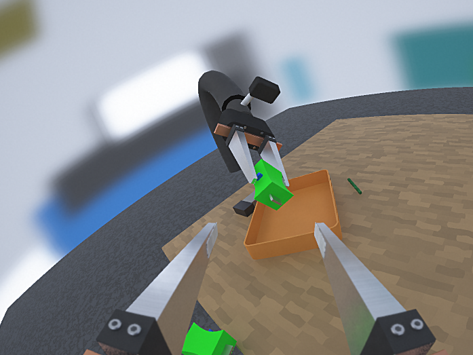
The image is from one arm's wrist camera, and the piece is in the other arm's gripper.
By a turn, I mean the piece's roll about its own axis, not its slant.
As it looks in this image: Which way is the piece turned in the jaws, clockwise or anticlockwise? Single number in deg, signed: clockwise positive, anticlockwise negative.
17
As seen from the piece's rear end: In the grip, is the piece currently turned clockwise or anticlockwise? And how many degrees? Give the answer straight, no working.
Anticlockwise, 17°
